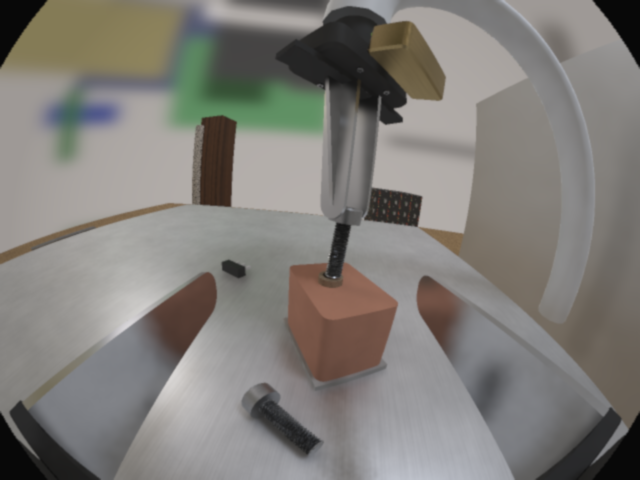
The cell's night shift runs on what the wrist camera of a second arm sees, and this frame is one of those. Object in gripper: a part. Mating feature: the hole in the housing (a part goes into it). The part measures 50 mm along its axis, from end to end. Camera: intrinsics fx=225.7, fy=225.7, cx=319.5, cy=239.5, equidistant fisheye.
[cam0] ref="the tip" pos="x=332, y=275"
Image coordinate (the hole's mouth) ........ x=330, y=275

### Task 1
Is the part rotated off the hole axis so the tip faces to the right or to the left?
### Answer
left
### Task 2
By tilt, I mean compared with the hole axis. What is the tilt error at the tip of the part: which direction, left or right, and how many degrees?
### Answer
Left, 4.9°
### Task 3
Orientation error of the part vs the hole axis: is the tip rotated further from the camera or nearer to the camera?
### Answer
nearer
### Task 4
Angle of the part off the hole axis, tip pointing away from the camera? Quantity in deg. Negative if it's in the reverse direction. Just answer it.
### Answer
-4.1
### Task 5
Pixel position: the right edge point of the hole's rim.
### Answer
x=339, y=276
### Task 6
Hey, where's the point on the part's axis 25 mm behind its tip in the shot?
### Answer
x=339, y=242
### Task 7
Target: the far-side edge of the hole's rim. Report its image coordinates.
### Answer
x=331, y=272
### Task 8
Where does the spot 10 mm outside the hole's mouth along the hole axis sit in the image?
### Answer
x=332, y=262
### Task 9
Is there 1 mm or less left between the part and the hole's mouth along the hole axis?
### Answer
yes
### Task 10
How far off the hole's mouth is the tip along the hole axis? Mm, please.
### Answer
1 mm
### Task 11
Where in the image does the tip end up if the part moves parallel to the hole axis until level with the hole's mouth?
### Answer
x=332, y=276
